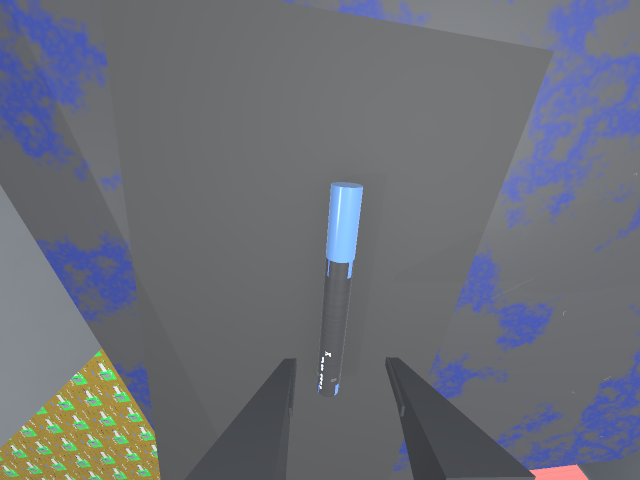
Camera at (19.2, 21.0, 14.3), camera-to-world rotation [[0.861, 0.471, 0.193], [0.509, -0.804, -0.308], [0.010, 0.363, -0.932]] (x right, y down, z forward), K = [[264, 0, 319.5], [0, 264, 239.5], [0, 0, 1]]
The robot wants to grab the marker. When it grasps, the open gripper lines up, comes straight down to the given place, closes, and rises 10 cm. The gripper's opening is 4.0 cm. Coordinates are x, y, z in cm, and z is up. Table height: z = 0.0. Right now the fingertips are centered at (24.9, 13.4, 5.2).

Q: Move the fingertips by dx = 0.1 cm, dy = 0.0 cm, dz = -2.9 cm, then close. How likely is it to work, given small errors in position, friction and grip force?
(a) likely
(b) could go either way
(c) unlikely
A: c

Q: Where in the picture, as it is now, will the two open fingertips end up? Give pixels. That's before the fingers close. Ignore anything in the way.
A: (301, 320) and (373, 319)

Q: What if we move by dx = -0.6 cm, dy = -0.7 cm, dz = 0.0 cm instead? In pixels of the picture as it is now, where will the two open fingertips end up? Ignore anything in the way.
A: (277, 366) and (366, 365)
